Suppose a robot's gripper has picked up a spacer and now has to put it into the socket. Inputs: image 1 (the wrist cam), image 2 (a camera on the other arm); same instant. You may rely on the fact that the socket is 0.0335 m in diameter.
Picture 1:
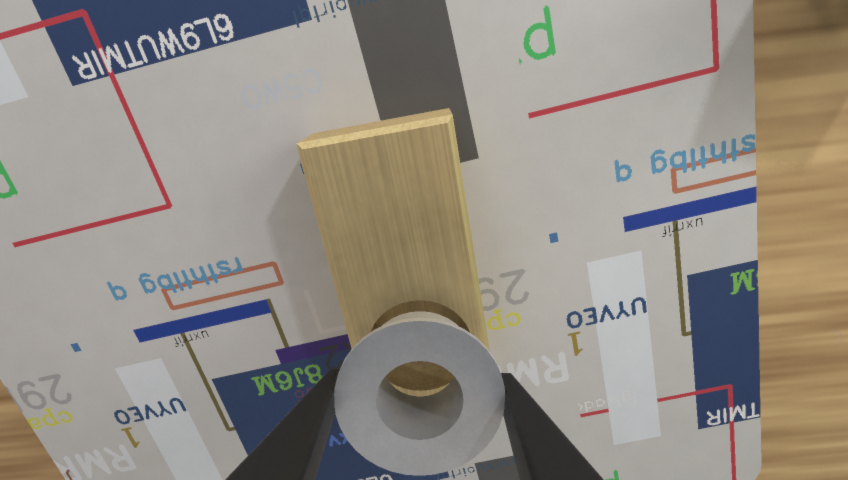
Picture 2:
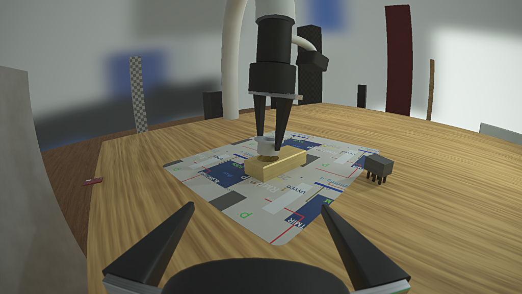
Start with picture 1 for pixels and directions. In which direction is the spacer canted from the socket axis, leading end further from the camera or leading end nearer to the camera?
further

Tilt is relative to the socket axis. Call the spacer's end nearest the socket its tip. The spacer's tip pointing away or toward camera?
away
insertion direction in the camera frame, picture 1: [0.00, -0.34, 0.94]
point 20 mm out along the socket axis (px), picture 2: x=267, y=145
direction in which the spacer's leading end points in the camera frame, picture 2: [-0.08, 0.96, 0.27]
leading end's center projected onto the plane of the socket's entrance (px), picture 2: x=267, y=158
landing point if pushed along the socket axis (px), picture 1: x=420, y=347
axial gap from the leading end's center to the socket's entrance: 8.4 mm
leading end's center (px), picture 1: x=420, y=362
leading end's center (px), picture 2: x=267, y=152

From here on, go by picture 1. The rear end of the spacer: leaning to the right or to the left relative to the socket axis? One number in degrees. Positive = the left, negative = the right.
0
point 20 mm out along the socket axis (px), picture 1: x=419, y=386
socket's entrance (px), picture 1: x=420, y=347
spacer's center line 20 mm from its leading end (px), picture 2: x=269, y=140
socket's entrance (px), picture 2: x=268, y=157
